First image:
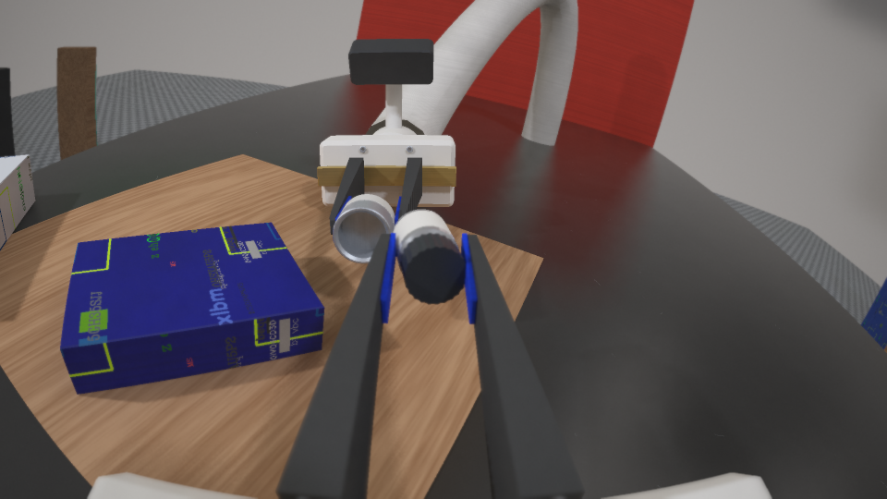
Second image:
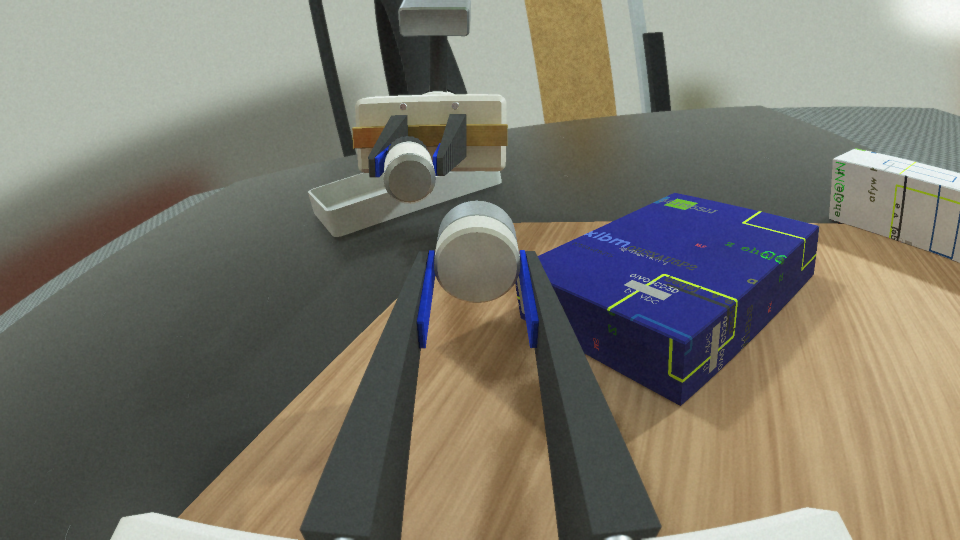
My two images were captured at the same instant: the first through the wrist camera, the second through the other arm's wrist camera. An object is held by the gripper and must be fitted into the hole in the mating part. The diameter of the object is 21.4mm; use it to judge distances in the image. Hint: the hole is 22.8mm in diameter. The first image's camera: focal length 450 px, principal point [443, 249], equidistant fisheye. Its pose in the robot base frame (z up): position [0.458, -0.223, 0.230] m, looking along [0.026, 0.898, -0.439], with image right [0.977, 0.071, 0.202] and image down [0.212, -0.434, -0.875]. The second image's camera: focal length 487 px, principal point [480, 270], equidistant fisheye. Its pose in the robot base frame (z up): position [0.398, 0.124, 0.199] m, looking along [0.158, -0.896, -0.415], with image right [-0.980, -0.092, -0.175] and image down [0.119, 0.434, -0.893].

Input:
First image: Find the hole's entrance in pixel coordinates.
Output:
[361, 236]

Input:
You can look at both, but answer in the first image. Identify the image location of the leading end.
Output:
[419, 233]

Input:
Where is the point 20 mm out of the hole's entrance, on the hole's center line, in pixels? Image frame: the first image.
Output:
[355, 253]

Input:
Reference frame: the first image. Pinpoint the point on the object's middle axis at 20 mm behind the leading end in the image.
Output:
[427, 253]

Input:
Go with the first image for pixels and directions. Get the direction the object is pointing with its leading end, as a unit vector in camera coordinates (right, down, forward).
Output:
[-0.19, -0.39, 0.90]

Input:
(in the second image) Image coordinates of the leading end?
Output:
[409, 180]

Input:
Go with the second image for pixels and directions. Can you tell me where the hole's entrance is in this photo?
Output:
[476, 236]

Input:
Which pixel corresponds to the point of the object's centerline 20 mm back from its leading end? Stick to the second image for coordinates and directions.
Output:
[408, 167]

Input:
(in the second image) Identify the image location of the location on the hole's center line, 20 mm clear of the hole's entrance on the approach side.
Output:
[476, 214]

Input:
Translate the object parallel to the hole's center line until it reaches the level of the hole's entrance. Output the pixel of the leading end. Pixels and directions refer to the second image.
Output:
[400, 205]

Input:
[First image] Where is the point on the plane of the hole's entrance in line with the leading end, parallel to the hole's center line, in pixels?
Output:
[420, 212]

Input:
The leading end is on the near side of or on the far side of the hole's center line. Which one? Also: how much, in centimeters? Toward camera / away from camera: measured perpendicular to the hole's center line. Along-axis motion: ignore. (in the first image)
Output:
1.81 cm to the near side

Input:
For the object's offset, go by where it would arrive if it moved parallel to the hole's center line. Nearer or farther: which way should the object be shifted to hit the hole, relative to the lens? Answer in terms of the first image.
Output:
Farther

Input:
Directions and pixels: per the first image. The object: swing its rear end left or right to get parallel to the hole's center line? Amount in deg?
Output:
9° left

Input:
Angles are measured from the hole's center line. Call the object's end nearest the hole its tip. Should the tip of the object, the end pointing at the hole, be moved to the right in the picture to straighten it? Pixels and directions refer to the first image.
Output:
Yes

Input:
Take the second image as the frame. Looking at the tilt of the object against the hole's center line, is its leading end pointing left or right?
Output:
Right
